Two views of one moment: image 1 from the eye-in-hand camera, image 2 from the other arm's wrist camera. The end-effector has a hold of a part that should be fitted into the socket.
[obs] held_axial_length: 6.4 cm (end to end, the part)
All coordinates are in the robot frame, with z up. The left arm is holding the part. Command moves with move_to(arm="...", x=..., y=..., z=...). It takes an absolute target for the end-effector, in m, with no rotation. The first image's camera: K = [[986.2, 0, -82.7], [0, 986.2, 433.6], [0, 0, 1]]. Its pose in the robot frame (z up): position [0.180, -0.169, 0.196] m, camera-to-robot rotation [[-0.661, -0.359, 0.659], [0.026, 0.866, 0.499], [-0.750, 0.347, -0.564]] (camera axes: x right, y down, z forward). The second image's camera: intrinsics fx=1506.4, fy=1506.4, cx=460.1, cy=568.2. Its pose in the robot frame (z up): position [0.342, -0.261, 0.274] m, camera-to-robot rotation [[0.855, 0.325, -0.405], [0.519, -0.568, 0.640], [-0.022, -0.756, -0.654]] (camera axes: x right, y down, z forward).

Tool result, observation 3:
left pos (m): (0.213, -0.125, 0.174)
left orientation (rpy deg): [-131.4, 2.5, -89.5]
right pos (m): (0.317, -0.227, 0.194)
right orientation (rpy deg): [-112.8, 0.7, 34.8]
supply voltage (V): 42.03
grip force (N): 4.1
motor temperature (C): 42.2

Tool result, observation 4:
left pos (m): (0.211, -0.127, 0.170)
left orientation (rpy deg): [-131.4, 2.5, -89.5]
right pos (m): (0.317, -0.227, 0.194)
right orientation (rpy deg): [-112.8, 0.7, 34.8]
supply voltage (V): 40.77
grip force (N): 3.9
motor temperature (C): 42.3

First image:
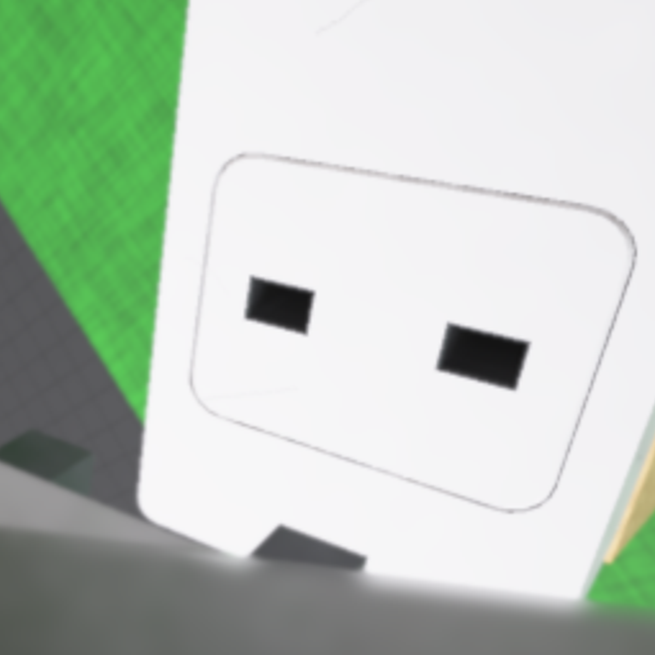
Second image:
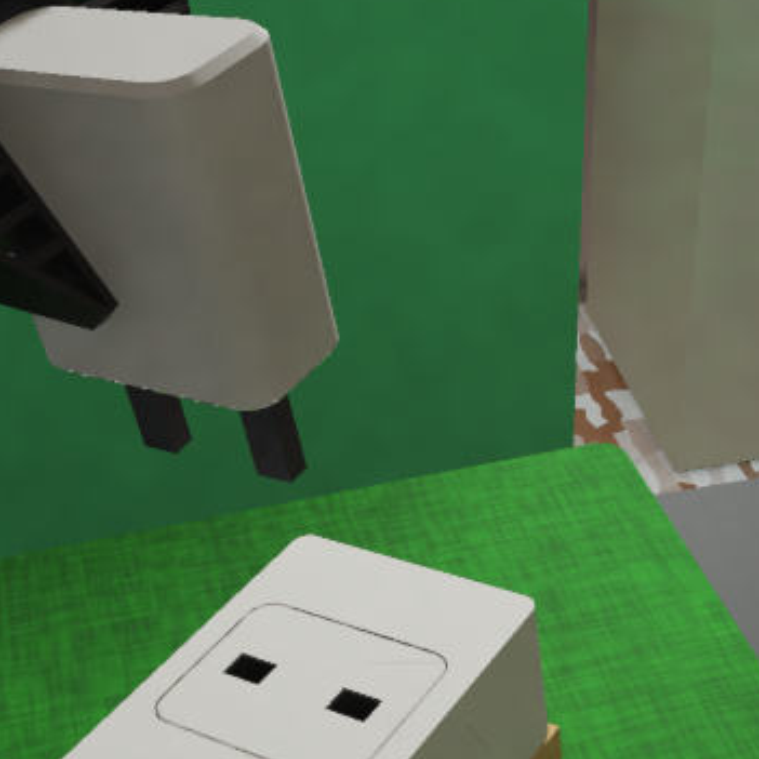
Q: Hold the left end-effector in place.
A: move_to(arm="left", x=0.211, y=-0.127, z=0.170)
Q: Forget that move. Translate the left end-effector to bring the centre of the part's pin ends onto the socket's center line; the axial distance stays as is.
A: move_to(arm="left", x=0.213, y=-0.125, z=0.170)
